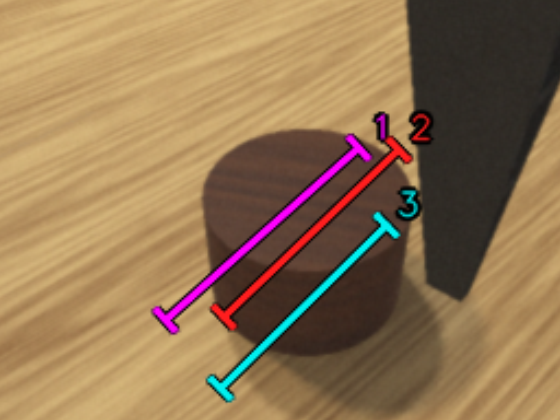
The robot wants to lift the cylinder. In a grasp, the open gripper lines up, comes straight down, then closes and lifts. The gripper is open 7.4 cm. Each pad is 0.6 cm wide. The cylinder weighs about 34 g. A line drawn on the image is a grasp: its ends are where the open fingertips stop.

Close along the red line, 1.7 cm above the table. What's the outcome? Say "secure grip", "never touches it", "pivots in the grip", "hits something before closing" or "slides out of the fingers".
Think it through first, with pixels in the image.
Open fingertips: [223, 317] and [398, 149]
Way in: clear.
The fingers overlap it by 1.4 cm from their tips.
Width at the pads: 4.8 cm
Once gripped, the pads press on it head-on.
Weight: about 34 g
Center of mass: [306, 237], 0.1 cm horizontally from the middle of where it's gripped
The pads can hold that.
Answer: secure grip
